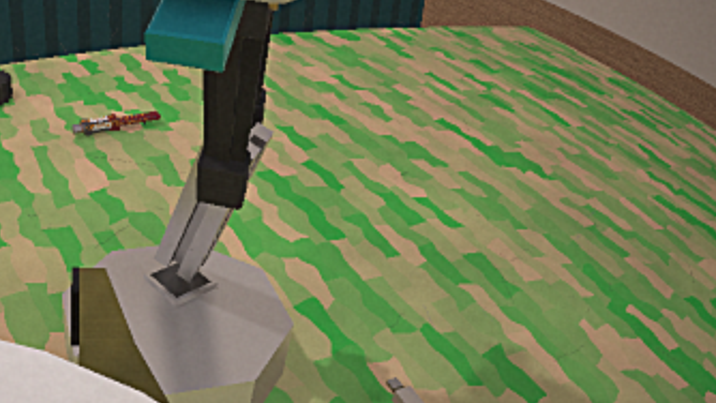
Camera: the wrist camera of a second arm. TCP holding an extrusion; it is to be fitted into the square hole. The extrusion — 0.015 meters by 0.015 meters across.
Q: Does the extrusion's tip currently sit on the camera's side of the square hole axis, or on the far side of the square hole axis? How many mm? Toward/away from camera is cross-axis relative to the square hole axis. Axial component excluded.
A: Far side, 3.0 mm

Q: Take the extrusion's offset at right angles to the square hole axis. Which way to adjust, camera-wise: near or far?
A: Near.

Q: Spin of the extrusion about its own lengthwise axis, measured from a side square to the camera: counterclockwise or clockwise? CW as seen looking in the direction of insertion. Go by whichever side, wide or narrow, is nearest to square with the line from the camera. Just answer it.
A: Clockwise

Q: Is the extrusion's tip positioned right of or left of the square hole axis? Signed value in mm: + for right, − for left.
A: +0.1

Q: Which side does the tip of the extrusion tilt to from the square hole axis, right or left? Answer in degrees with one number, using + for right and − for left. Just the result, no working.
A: -13

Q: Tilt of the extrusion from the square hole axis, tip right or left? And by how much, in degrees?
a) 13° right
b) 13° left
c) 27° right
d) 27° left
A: b

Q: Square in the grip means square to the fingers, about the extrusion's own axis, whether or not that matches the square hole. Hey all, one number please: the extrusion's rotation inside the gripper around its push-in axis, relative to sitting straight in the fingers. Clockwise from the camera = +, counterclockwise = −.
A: 16°

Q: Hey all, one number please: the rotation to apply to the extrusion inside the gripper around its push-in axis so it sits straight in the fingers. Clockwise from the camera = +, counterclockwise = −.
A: -16°

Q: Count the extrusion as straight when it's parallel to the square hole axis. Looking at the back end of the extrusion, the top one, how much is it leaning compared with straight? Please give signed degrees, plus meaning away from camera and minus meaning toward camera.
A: -17°

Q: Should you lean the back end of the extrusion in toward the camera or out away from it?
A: away

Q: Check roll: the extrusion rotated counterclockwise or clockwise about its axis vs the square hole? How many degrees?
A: Counterclockwise, 24°
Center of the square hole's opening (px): (180, 278)
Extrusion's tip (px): (182, 257)
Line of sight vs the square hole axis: 52°
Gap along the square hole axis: 6.9 mm
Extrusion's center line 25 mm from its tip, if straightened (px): (186, 196)
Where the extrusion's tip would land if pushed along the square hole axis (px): (181, 273)
